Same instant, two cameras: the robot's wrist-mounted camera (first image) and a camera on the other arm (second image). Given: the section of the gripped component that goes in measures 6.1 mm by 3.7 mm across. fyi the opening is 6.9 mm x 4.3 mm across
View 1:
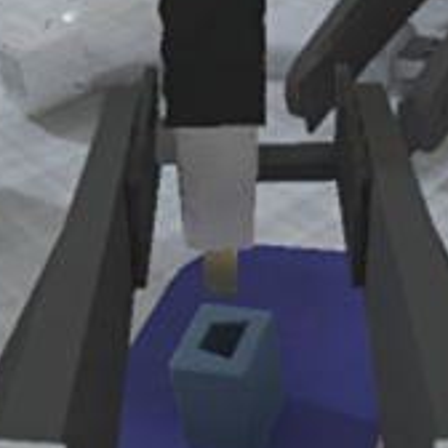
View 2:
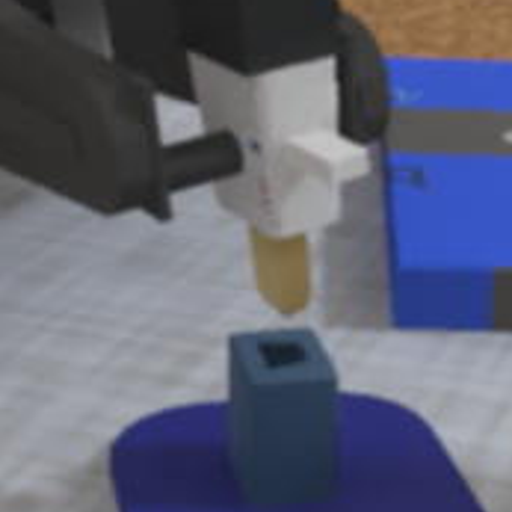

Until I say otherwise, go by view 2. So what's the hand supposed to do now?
Tilt the gripped component's rear end 6.2 degrees to the right, pivoting on its tip. Roll it 17.7 degrees clockwise, as seen from its rear end. Shift the gripped component 0.001 m to the left and 0.002 m away from the viewer. Then slide it straight in.
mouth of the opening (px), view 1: [222, 337]
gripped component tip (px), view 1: [221, 285]
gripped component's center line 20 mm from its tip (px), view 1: [218, 145]
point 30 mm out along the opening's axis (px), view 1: [187, 124]
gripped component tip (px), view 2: [288, 307]
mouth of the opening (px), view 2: [282, 352]
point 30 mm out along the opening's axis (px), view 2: [283, 71]
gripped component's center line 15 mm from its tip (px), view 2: [272, 168]
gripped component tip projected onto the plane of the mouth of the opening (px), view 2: [287, 362]
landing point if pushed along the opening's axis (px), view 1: [228, 324]
